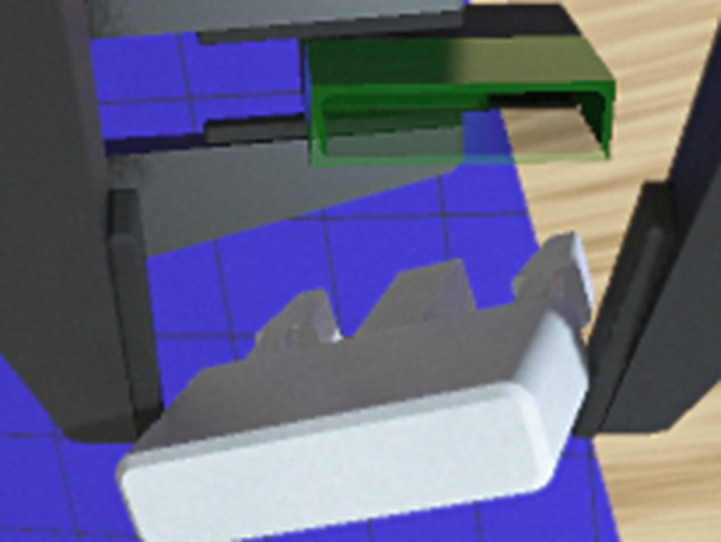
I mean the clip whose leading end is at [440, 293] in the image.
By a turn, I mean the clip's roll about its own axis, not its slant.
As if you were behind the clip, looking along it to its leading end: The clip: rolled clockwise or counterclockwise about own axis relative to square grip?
counterclockwise
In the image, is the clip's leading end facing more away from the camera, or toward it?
away
